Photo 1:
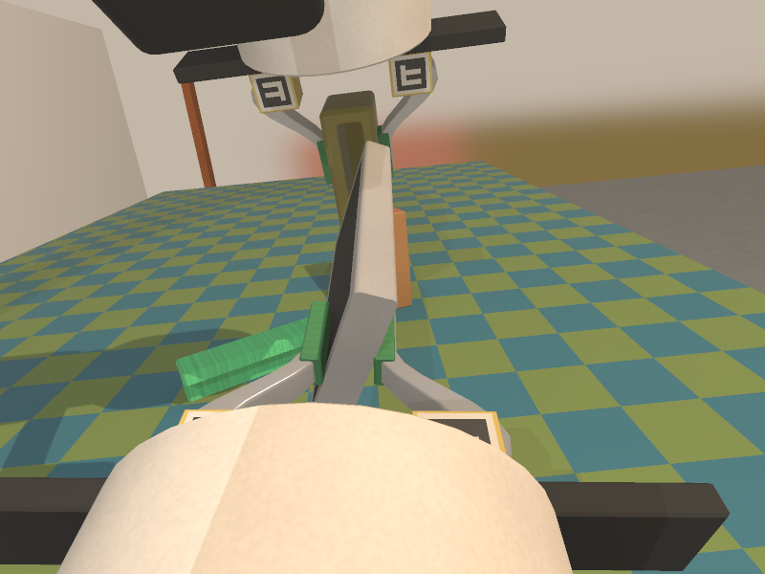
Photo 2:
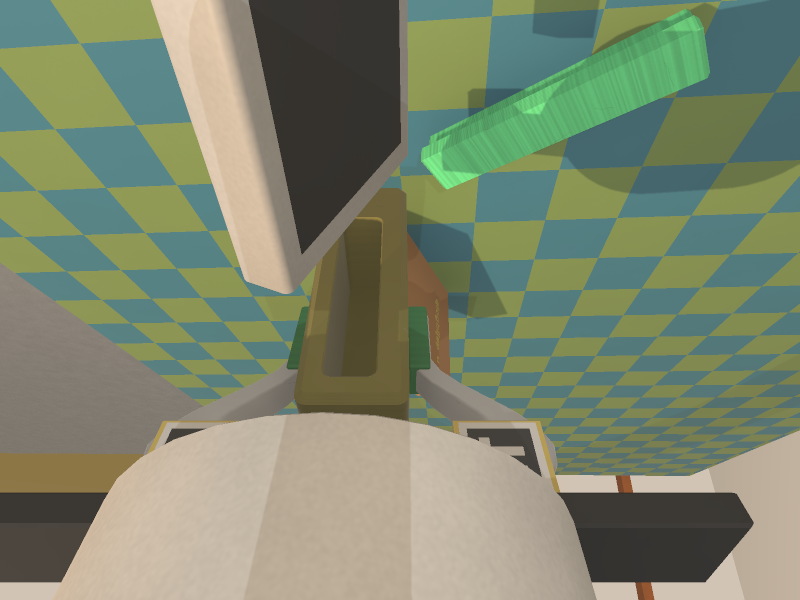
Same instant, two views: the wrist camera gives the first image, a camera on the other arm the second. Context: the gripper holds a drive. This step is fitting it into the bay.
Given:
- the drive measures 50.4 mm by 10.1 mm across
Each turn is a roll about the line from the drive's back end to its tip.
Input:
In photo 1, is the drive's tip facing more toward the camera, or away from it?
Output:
Away
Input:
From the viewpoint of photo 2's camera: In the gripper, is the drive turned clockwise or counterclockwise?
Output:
Clockwise
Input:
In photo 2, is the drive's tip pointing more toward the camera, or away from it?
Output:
Away
